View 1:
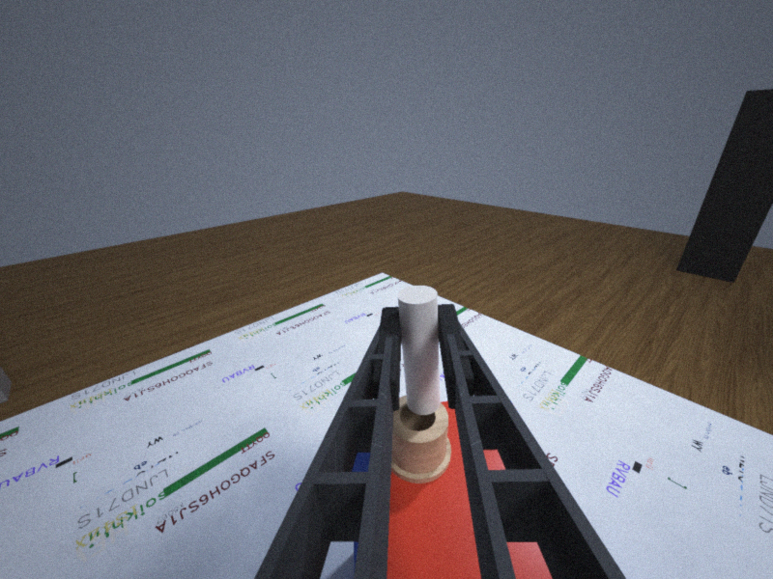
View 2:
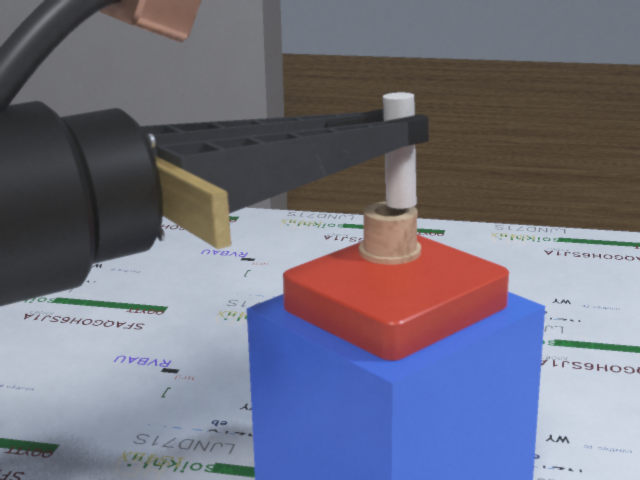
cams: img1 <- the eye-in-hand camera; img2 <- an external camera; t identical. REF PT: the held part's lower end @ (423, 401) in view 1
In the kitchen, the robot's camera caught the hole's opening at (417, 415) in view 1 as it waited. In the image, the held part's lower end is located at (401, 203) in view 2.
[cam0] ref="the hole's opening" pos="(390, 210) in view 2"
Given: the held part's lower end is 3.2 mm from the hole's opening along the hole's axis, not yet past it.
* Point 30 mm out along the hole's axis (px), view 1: (418, 355)
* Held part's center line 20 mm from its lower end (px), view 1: (421, 362)
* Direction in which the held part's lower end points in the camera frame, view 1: [0.08, 0.90, 0.43]
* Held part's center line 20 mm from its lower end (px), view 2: (400, 160)
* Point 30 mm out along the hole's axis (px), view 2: (390, 147)
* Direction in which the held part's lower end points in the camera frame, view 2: [0.05, 0.94, 0.34]
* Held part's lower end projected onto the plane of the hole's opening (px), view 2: (401, 210)
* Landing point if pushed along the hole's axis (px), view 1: (423, 407)
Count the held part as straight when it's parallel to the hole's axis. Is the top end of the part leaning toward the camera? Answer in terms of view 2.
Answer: No
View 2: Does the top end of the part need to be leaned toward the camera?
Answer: Yes
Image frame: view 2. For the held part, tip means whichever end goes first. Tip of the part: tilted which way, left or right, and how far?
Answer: 2° to the right
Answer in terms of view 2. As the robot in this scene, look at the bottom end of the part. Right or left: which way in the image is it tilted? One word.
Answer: right
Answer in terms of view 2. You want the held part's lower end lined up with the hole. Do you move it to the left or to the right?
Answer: Left
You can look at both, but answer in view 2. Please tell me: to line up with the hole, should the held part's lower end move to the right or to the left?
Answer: Left
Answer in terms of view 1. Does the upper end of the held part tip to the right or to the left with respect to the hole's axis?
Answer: Left
